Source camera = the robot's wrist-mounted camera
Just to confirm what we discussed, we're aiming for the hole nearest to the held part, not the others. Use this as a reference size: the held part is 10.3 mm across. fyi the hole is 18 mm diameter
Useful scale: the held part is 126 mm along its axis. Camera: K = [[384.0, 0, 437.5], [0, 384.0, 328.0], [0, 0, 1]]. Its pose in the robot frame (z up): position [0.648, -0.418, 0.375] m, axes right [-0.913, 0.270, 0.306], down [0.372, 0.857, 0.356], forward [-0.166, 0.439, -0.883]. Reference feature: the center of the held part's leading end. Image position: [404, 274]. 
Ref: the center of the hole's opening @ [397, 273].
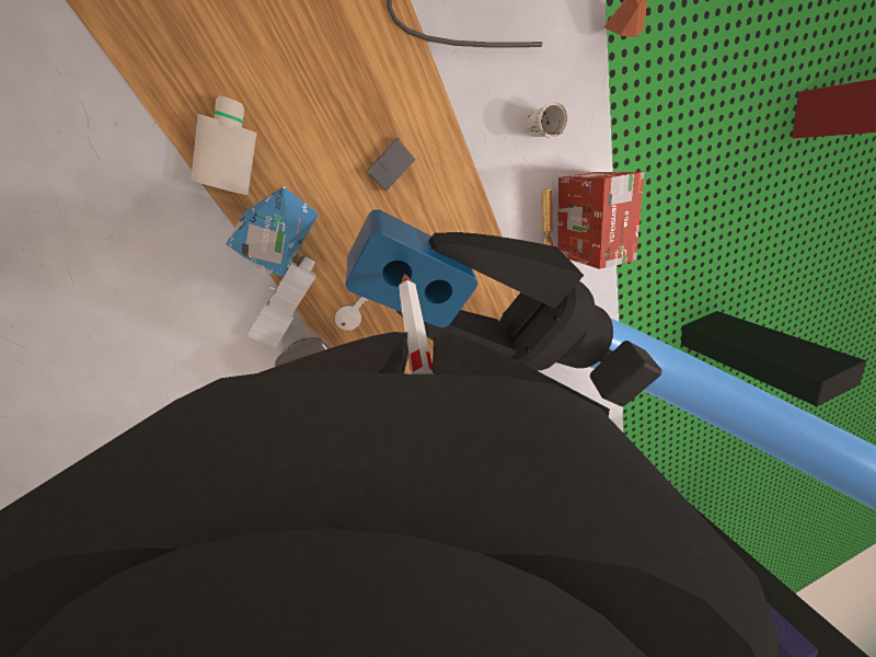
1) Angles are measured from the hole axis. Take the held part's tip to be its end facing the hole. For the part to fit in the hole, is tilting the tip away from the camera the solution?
No
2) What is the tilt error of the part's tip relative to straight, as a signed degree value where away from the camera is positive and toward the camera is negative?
+2°
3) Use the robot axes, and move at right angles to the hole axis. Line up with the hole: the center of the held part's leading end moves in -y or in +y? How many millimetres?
-y, 0.8 mm
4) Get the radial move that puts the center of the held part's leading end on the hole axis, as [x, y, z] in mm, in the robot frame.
[4.2, -0.8, -0.8]
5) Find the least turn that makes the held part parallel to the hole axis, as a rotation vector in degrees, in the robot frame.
[-2, 1, 0]
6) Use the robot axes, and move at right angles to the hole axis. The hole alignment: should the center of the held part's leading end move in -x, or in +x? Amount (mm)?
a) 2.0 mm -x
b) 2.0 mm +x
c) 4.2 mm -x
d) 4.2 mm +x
d
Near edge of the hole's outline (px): [395, 260]
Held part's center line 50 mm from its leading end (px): [413, 321]
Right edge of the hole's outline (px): [412, 271]
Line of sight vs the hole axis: 30°
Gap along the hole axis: 1.9 mm
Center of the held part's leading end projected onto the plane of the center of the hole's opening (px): [404, 272]
